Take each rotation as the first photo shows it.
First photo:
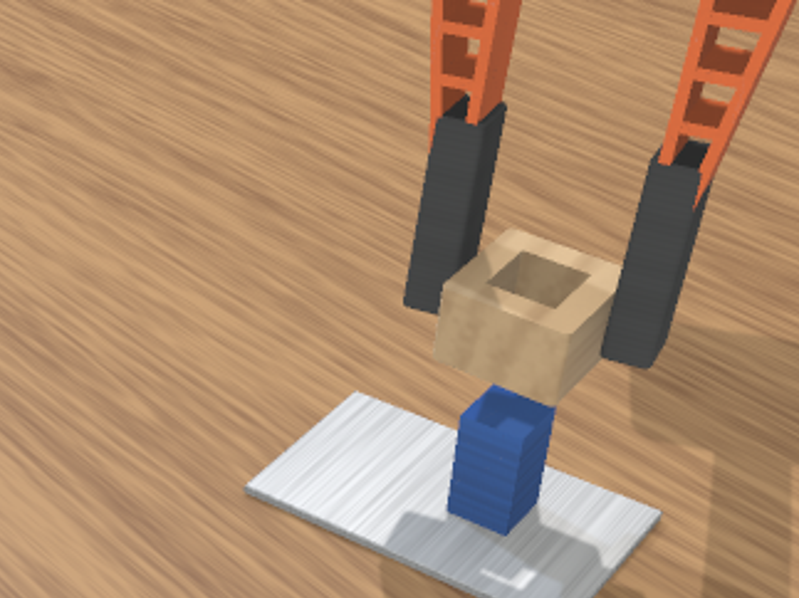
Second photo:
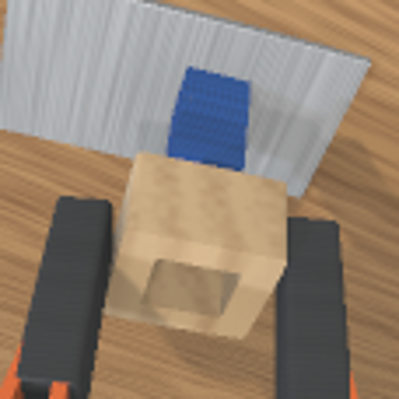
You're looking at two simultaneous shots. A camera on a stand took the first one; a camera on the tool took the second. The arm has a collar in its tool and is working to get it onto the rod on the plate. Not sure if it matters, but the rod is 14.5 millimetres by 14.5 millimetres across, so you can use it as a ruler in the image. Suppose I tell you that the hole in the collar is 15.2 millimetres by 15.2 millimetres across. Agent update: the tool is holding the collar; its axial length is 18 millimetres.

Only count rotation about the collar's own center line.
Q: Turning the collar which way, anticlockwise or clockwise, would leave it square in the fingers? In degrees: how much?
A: Anticlockwise, 10°
